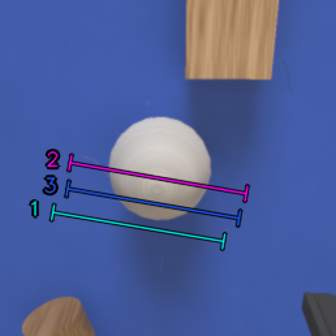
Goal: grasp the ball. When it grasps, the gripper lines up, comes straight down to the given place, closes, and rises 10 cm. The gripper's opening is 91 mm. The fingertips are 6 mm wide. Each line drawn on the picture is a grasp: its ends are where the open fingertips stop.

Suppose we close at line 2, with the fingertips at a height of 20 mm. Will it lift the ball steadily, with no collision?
Yes
